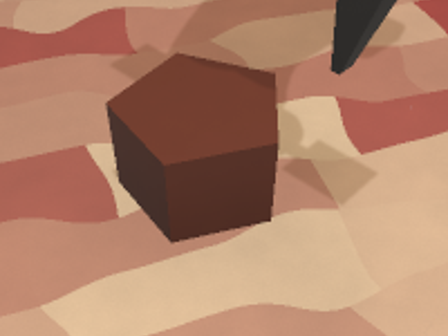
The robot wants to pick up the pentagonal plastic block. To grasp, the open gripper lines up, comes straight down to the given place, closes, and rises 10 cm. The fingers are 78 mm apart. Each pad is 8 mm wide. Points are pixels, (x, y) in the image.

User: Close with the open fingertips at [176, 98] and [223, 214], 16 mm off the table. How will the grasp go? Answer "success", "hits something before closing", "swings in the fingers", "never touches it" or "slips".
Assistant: success
